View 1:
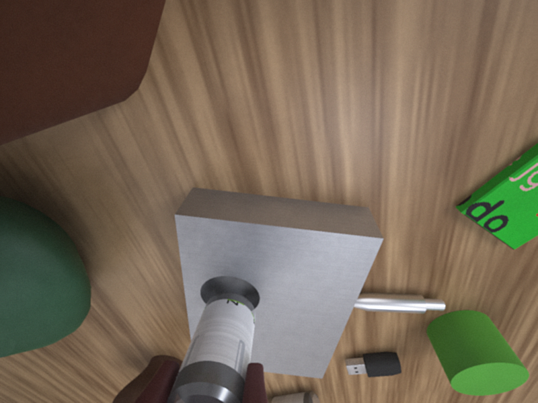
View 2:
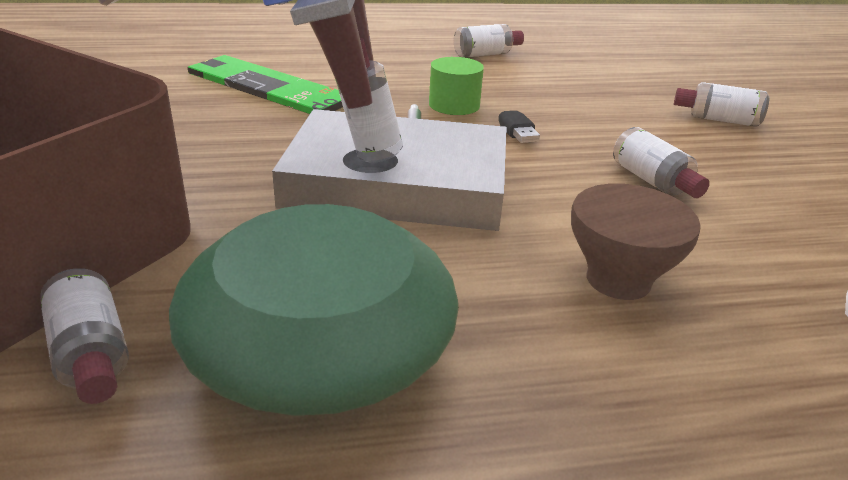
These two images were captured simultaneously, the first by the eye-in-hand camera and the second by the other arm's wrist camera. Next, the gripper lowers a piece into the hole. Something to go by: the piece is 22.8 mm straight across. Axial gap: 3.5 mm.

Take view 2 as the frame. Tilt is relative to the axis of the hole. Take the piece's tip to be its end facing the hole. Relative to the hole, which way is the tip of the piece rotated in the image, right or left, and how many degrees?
Right, 14.8 degrees
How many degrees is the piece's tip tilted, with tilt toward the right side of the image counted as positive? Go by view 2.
14.8°
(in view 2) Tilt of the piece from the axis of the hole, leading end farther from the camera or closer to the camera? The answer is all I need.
closer
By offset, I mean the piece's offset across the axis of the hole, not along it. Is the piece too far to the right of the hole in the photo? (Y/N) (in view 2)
Y
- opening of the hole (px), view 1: x=230, y=296
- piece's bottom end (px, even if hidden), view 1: x=230, y=310
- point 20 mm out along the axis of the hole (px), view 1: x=219, y=341
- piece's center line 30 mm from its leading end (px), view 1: x=214, y=374
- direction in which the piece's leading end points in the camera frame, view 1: [0.03, -0.29, 0.96]
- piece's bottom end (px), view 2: x=381, y=153
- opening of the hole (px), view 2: x=370, y=160
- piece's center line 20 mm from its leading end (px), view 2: x=371, y=115
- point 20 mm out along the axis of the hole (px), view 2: x=370, y=121
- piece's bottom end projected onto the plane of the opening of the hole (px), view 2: x=381, y=160
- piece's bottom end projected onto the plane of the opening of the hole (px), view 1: x=232, y=304
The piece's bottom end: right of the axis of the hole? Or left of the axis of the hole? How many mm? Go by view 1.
right, 1.7 mm
